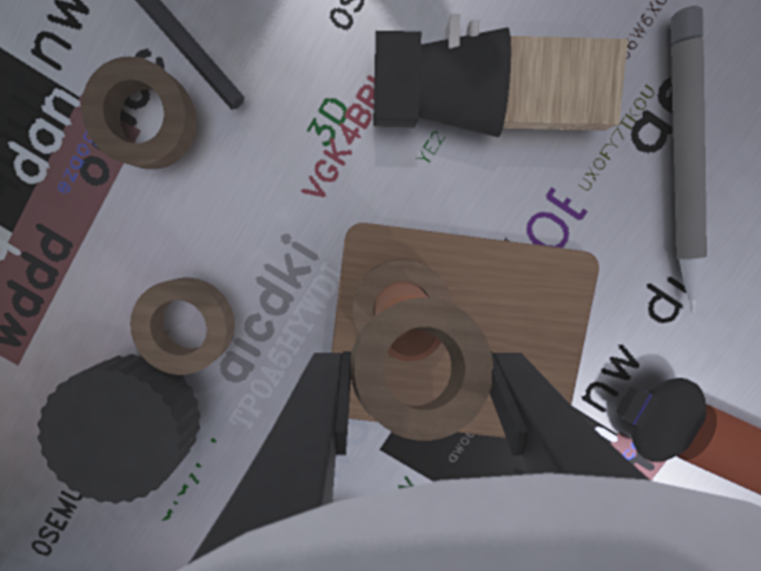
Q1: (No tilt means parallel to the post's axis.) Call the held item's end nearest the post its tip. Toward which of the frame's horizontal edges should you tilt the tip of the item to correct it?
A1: Toward the top edge
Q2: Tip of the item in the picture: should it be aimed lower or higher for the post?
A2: higher
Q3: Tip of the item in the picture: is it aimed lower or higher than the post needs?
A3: lower
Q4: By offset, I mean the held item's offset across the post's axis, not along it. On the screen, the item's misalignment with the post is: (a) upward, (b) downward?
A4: (b) downward
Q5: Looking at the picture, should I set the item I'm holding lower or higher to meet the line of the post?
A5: higher
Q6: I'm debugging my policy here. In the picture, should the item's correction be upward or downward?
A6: Upward
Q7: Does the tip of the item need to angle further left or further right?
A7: Further right
